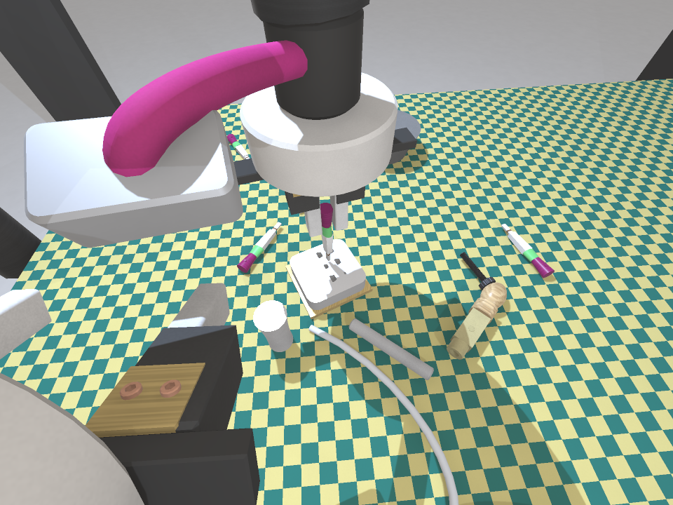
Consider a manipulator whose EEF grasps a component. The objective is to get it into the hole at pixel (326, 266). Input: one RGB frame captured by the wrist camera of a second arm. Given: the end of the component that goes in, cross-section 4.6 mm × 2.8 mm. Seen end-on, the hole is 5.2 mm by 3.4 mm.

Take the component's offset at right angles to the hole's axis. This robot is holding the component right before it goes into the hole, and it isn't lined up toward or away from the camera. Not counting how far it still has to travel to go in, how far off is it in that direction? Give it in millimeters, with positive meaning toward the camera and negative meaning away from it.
-4.7 mm
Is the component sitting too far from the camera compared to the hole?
Yes
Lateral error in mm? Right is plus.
2.5 mm
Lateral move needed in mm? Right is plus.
-2.5 mm
